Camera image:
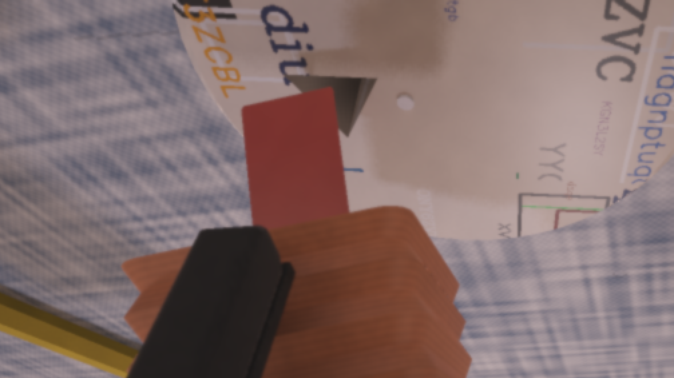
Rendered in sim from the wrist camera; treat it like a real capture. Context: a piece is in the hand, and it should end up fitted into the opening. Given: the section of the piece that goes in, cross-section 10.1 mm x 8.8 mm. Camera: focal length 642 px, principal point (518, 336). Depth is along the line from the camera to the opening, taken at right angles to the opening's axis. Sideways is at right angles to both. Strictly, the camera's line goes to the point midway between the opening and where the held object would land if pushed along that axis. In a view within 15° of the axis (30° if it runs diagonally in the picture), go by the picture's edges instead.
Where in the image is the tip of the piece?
(298, 110)

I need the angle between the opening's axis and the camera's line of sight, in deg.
44°

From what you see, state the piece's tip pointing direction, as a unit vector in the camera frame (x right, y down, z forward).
[-0.18, -0.96, 0.21]

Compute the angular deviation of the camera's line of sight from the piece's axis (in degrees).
57°

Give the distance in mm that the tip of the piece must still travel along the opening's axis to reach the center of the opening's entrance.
6 mm

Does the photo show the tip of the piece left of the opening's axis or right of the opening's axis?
Left

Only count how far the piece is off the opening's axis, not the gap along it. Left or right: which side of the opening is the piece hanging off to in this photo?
left

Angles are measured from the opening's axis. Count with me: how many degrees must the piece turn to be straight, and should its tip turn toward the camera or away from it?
9 degrees, away from the camera.

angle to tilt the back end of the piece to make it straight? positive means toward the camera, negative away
+9°

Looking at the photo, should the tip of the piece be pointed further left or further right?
It should be pointed further right.

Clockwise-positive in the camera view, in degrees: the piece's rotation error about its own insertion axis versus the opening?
-7°

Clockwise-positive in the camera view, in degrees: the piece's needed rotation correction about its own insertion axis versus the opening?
7°

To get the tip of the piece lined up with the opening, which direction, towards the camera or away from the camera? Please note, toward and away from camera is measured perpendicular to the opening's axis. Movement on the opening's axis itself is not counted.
Away

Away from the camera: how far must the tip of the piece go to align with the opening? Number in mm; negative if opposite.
2
